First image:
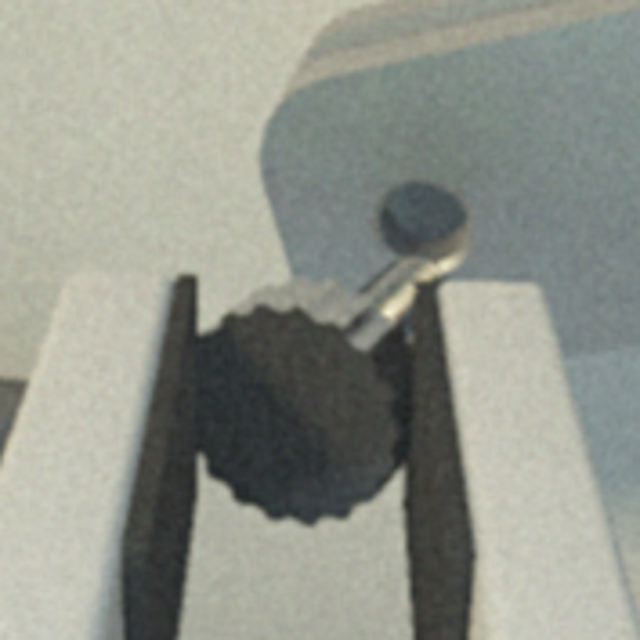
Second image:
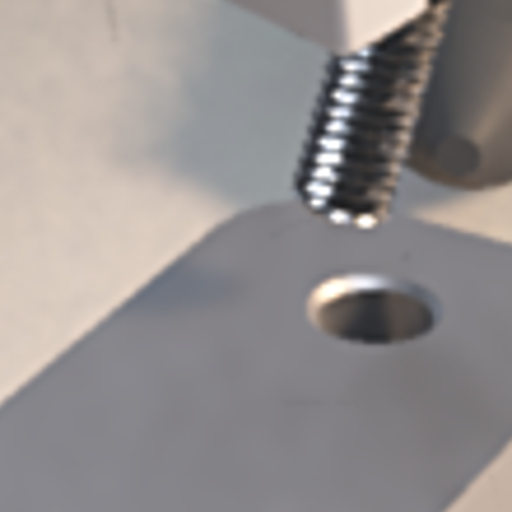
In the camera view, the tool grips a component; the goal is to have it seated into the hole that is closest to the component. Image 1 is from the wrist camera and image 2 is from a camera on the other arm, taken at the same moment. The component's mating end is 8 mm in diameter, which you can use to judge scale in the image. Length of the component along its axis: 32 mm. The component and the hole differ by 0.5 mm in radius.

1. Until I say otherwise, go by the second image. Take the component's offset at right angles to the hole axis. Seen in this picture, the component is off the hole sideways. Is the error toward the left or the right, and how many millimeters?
Toward the left, 2.9 mm

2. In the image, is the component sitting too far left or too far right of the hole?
Left

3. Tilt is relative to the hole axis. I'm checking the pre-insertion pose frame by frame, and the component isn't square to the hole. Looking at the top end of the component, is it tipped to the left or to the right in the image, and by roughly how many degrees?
To the right, about 14°

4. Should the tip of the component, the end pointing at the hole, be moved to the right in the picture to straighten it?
Yes

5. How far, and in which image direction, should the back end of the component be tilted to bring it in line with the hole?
14° to the left

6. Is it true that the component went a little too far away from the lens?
Yes

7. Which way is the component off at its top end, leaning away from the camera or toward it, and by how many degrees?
Away from the camera, 6°
